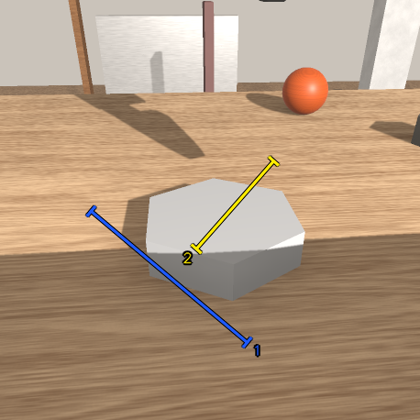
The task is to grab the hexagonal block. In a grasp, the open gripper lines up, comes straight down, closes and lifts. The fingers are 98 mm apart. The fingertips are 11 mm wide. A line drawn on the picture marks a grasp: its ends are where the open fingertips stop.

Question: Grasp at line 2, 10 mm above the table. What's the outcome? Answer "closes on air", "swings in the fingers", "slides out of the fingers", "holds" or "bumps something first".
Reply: bumps something first
